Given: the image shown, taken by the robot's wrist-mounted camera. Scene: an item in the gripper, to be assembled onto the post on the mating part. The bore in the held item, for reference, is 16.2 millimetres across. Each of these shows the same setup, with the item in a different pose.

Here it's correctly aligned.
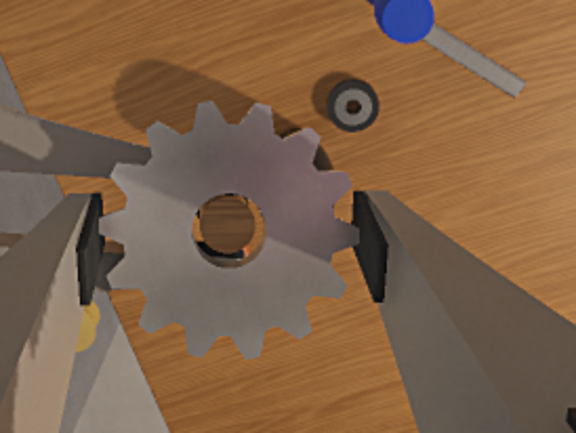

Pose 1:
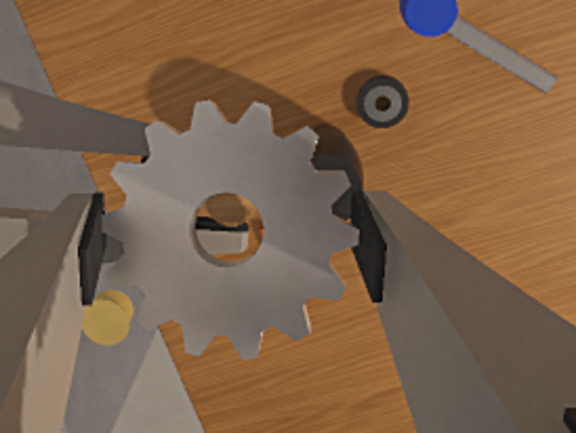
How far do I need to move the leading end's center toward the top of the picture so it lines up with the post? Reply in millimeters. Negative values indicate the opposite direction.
5
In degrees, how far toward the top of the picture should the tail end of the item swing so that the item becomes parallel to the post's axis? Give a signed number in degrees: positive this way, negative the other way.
-1
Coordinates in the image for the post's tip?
(231, 199)
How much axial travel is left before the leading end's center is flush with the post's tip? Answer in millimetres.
Can't tell exactly when looking along the axis: about 0 to 13 mm. A side view would help.

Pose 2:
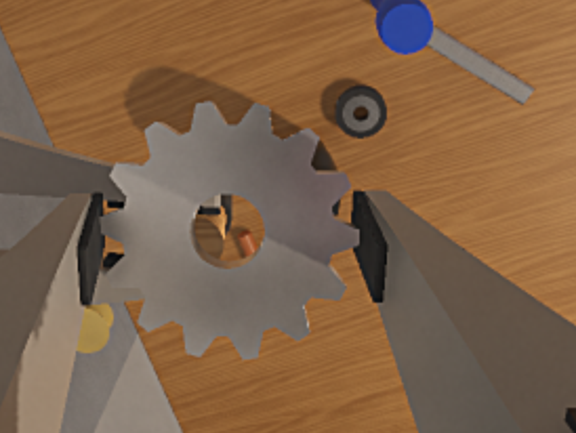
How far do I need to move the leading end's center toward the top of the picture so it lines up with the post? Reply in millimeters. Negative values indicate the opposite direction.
-5
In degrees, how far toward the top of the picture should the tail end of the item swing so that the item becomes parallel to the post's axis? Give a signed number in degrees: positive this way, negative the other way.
0
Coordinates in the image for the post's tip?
(197, 244)
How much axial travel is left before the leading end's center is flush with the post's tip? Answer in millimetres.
Can't tell exactly when looking along the axis: about 0 to 13 mm. A side view would help.

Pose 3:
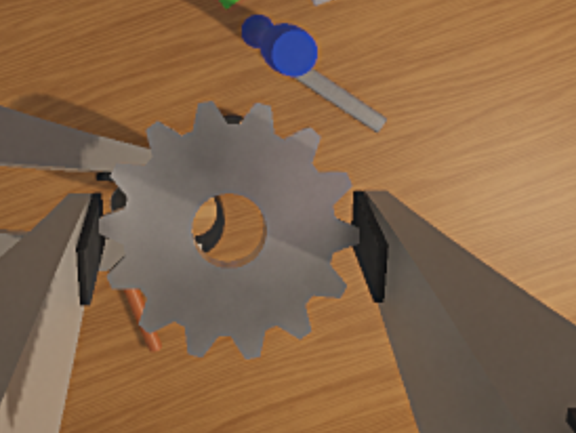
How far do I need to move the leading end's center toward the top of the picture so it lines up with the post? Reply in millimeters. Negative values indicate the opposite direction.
3
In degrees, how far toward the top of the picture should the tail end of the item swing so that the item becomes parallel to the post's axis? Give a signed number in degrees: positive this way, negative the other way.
4
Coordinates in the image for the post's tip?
(192, 211)
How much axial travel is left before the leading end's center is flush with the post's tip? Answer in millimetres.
Can't tell exactly when looking along the axis: about 5 to 27 mm. A side view would help.

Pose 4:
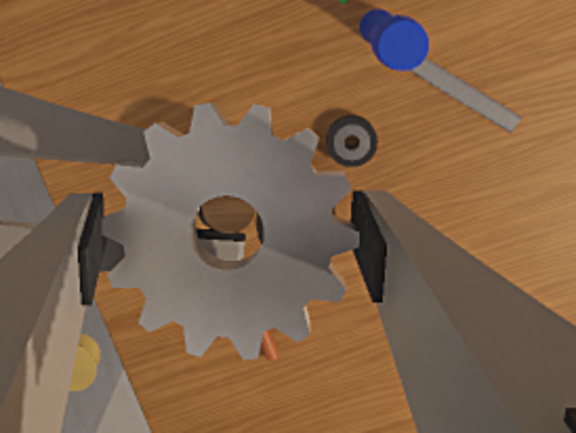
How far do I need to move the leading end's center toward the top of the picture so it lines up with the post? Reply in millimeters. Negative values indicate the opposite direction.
4
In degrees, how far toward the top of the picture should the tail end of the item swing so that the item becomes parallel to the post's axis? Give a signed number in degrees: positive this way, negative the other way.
7
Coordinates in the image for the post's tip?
(228, 206)
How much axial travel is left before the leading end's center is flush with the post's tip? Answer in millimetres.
Can't tell exactly when looking along the axis: about 0 to 10 mm. A side view would help.

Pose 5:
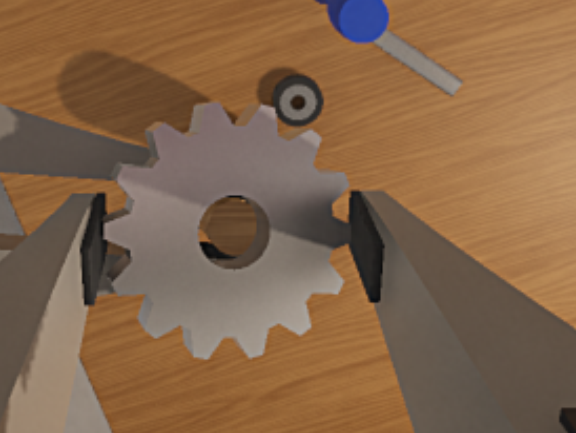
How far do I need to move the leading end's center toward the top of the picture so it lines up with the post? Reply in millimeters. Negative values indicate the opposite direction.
-1
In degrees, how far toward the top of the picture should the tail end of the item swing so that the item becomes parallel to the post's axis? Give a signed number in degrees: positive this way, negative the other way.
1
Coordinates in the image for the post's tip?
(235, 227)
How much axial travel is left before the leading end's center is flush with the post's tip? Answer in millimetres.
Can't tell exactly when looking along the axis: about 0 to 7 mm. A side view would help.

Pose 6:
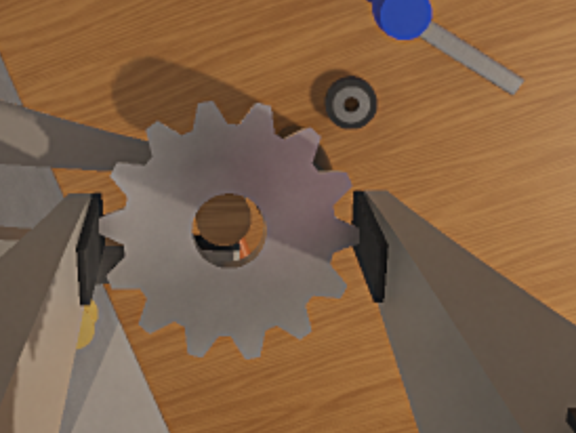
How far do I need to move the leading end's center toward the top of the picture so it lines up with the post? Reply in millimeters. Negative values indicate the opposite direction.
2
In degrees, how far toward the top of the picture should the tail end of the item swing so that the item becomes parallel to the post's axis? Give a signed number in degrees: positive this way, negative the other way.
0
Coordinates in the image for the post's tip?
(223, 218)
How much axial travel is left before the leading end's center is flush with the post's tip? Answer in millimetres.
Can't tell exactly when looking along the axis: about 0 to 5 mm. A side view would help.

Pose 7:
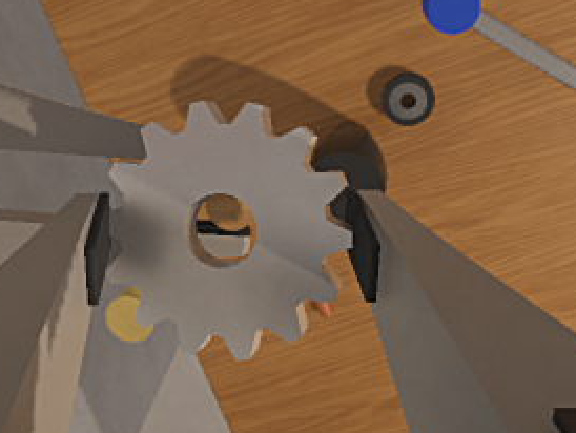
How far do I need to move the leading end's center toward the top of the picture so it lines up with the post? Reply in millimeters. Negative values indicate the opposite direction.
4
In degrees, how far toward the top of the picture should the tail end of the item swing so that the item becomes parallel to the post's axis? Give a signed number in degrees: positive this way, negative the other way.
0
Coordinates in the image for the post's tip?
(231, 203)
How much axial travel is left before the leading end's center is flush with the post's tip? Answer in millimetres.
Can't tell exactly when looking along the axis: about 0 to 12 mm. A side view would help.
